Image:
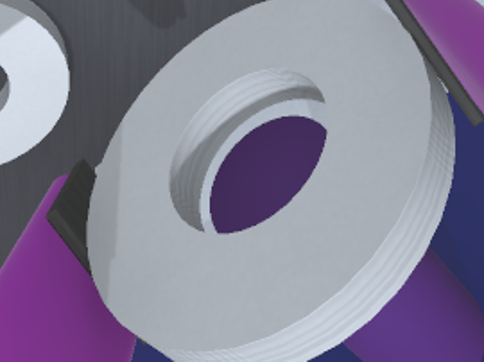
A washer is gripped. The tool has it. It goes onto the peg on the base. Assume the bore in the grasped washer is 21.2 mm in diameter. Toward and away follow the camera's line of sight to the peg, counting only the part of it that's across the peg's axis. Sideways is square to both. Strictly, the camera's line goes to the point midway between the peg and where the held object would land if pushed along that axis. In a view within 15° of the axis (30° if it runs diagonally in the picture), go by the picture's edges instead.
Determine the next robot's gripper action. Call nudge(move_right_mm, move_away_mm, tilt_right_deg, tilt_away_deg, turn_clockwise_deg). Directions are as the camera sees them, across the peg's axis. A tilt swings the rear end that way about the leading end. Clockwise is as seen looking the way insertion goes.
nudge(-0.6, 0.9, 0, 0, 0)
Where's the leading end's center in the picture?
[274, 175]
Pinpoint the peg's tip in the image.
[271, 179]
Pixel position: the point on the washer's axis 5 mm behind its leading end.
[252, 153]
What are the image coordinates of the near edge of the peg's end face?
[312, 221]
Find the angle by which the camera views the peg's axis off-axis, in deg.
44 deg
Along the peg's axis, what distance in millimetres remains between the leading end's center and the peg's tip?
1.0 mm
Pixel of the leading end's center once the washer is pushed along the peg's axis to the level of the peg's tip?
[279, 179]
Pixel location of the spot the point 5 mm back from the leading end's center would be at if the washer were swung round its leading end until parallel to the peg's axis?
[252, 153]
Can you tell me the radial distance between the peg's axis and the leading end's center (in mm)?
1.1 mm
